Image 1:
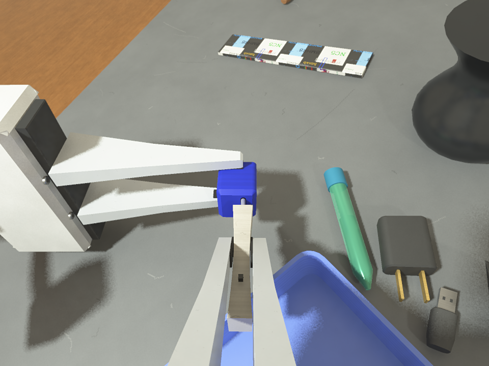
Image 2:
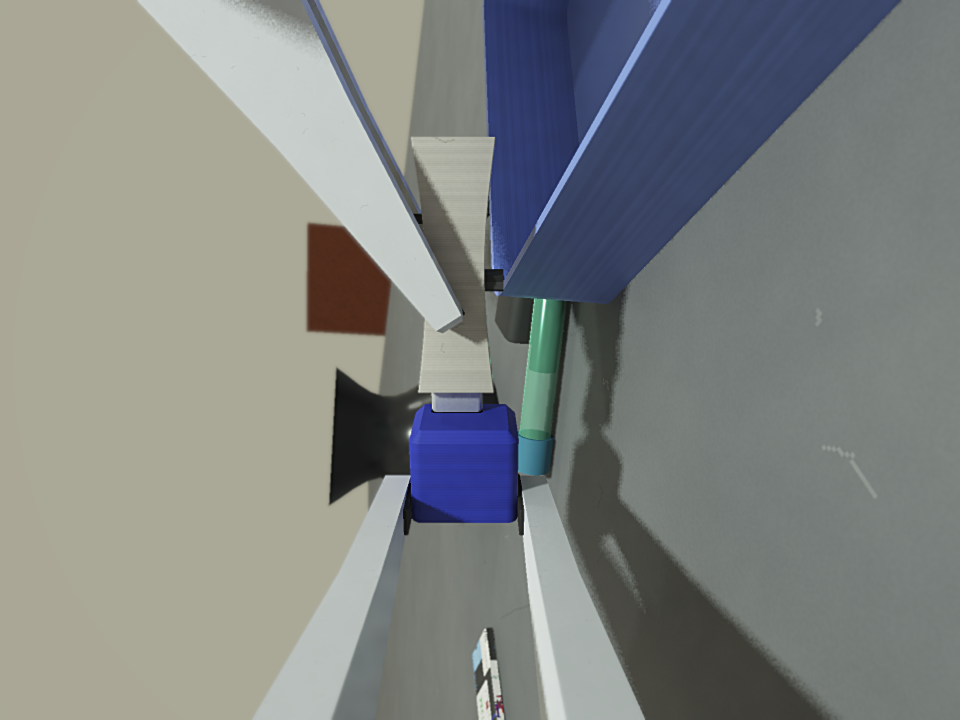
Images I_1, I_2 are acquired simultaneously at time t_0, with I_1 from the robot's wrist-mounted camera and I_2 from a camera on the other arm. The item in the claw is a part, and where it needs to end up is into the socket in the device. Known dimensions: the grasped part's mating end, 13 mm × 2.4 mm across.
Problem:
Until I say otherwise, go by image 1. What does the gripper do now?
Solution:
It's lined up and straight, so slide it straight in.

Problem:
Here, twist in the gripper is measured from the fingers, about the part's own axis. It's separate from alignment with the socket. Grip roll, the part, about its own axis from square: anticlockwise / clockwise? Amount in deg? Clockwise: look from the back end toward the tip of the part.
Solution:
0 degrees
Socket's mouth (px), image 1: [243, 204]
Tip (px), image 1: [243, 205]
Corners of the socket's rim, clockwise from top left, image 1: [240, 197], [245, 197], [245, 211], [241, 211]
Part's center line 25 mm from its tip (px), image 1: [242, 243]
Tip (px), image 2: [457, 410]
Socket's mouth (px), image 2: [457, 410]
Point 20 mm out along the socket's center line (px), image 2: [456, 335]
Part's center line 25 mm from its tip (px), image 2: [456, 315]
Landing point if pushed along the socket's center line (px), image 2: [457, 410]
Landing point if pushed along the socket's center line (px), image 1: [243, 204]
